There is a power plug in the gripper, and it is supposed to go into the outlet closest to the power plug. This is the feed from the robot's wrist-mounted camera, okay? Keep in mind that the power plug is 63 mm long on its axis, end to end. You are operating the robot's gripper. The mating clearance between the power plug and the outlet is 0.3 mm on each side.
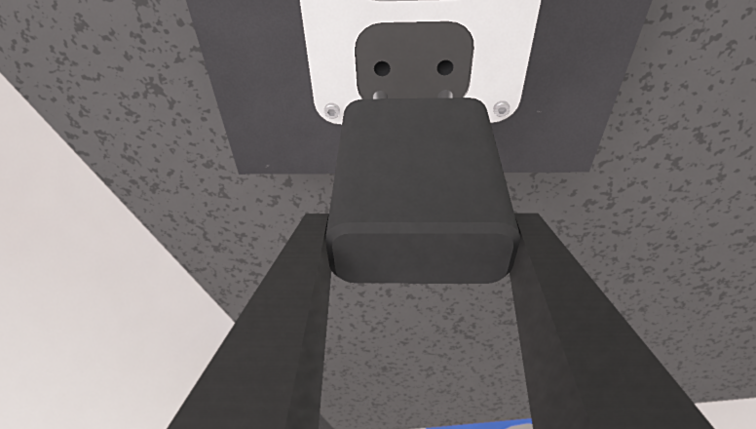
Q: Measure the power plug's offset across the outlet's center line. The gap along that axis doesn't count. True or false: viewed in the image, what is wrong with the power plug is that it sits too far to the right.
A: False

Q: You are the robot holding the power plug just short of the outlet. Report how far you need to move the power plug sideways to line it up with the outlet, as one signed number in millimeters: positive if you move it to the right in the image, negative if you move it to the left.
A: +1 mm

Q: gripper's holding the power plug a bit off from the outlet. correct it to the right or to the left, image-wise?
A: to the right

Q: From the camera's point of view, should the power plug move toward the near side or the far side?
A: Toward the near side.
